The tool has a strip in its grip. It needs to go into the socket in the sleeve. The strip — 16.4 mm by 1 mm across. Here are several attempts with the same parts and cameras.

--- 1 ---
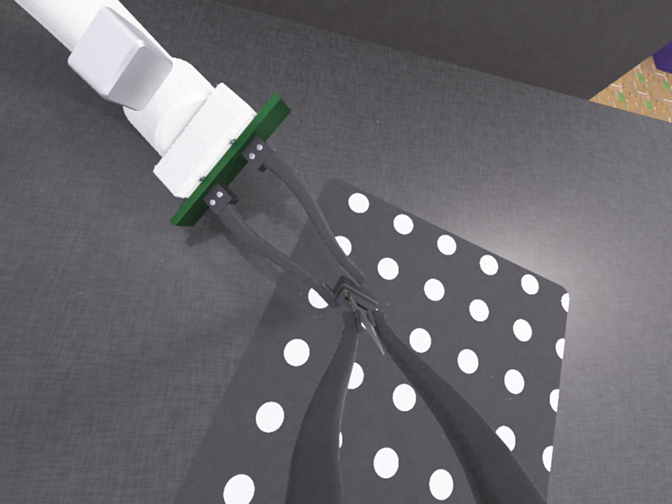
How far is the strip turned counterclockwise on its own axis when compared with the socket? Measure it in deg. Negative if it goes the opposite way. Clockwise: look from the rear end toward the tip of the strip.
-36

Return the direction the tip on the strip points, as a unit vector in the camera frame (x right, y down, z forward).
[-0.19, -0.19, 0.96]

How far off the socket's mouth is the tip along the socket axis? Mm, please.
1 mm

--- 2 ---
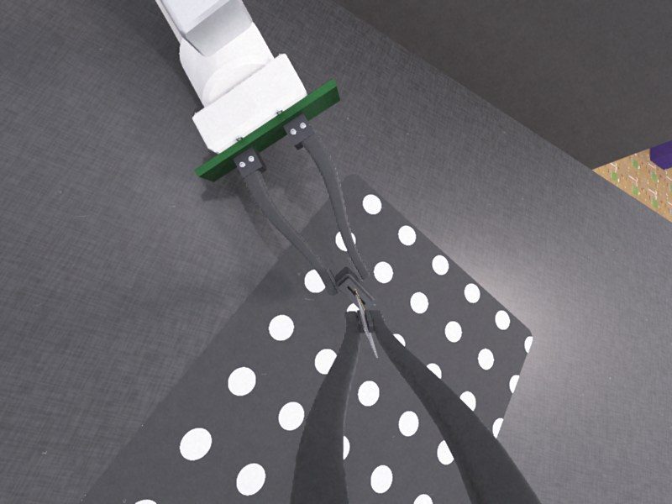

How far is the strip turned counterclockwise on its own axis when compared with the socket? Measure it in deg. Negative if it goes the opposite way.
-20

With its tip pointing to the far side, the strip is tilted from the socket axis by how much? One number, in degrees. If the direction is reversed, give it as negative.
-1

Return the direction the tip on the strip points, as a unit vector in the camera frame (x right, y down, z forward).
[-0.02, -0.23, 0.97]

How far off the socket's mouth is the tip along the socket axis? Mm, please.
11 mm

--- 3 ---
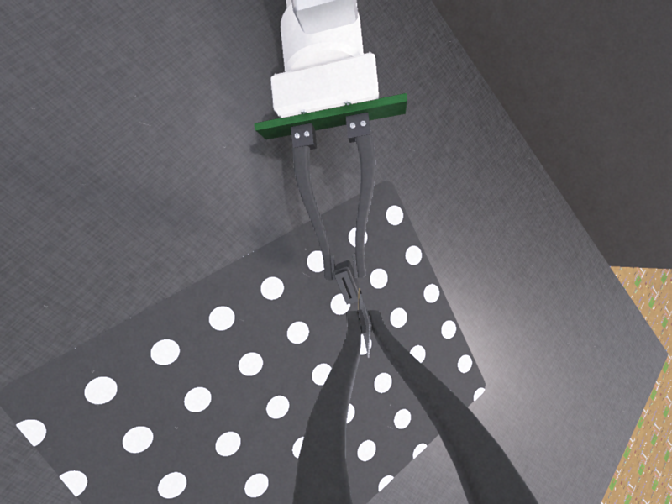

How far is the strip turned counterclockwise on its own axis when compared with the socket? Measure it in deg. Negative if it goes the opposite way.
-22

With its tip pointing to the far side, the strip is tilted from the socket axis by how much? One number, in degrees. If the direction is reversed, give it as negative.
3

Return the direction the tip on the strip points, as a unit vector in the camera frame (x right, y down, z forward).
[-0.01, -0.20, 0.98]

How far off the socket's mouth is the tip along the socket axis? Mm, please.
30 mm

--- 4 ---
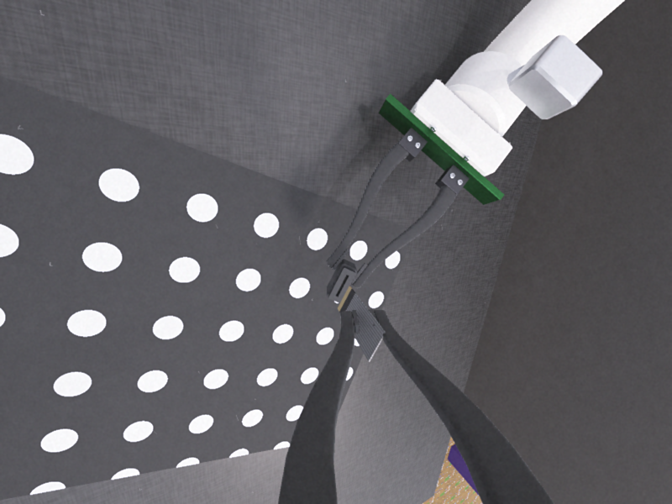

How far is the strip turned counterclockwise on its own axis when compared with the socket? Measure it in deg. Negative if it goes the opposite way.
0

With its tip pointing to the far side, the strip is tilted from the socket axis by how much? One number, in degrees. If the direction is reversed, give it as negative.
-10

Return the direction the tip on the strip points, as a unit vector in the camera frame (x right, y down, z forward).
[-0.27, -0.31, 0.91]

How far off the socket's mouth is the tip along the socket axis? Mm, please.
23 mm

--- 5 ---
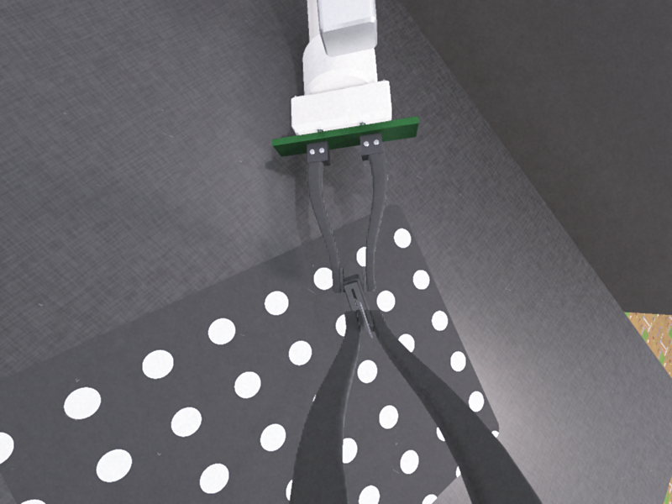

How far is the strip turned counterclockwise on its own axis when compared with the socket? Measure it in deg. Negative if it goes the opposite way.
0

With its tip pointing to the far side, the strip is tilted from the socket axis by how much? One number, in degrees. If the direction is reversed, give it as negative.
14

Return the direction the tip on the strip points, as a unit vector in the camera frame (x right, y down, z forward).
[0.03, 0.14, 0.99]

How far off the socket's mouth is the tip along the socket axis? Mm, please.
Unclear at this size: about 9 to 30 mm. A closer look would settle it.

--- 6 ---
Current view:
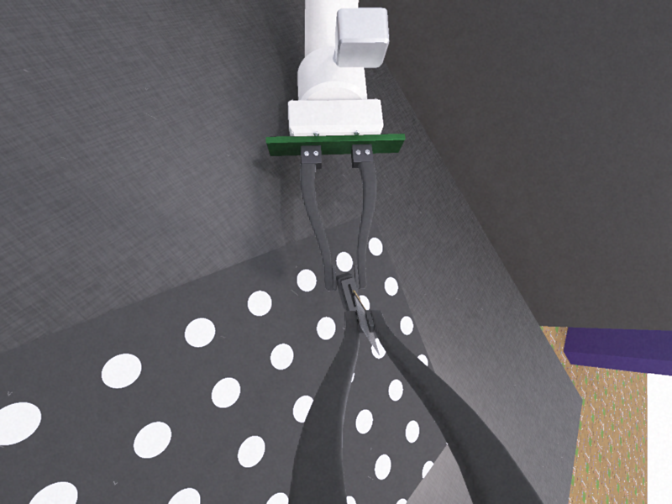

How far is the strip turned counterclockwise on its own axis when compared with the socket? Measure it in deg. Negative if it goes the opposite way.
16

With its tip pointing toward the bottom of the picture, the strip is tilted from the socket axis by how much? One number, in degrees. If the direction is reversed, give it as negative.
-11

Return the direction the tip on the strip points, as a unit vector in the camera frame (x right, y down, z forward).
[-0.01, -0.20, 0.98]

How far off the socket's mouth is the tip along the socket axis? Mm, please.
Unclear from nearly end-on: about 14 to 36 mm. A look from the side would help.

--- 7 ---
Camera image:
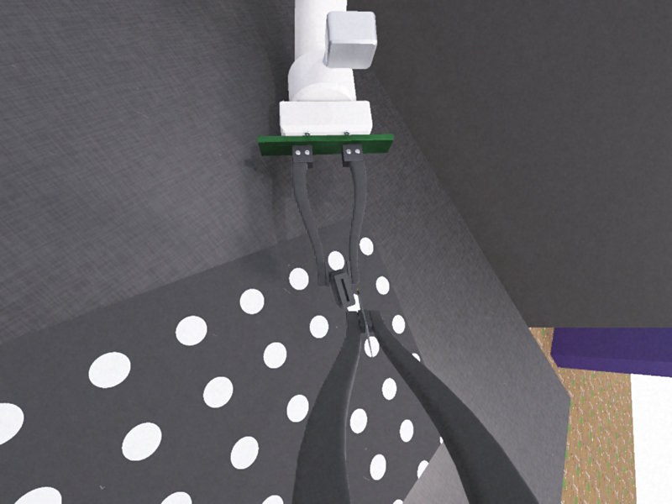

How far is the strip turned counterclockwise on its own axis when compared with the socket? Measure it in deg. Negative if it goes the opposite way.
-5

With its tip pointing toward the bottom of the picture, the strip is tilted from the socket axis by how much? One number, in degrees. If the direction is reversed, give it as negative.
-13

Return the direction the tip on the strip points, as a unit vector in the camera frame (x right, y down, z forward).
[-0.01, -0.20, 0.98]

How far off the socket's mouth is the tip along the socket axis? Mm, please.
Unclear from nearly end-on: about 16 to 38 mm. A look from the side would help.

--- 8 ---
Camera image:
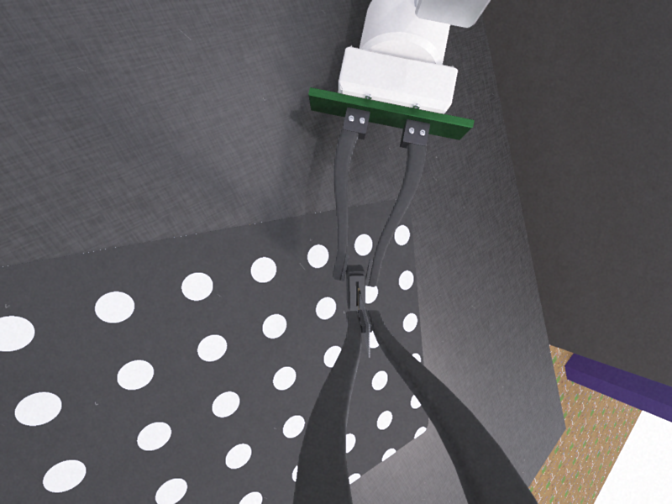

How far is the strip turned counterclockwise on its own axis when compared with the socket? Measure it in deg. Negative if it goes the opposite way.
0

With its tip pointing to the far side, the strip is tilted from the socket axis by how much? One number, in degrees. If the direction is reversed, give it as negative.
0

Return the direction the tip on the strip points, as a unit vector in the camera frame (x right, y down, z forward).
[-0.01, -0.20, 0.98]

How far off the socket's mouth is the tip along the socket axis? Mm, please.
12 mm
